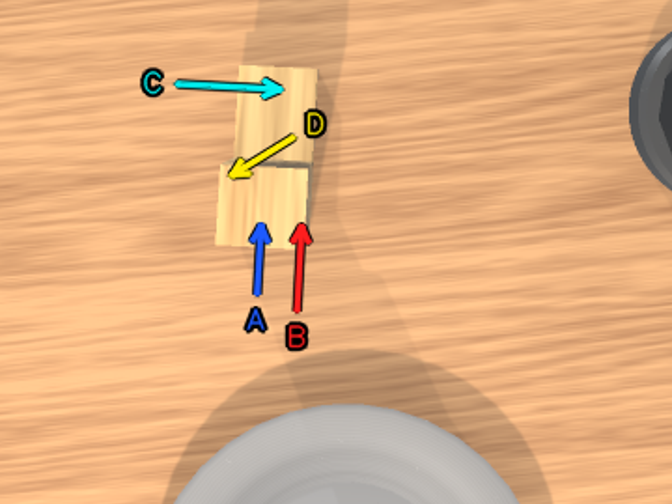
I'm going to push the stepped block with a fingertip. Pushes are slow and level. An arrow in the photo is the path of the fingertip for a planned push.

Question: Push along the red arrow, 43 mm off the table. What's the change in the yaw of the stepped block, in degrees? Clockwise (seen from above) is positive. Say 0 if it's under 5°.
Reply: -15
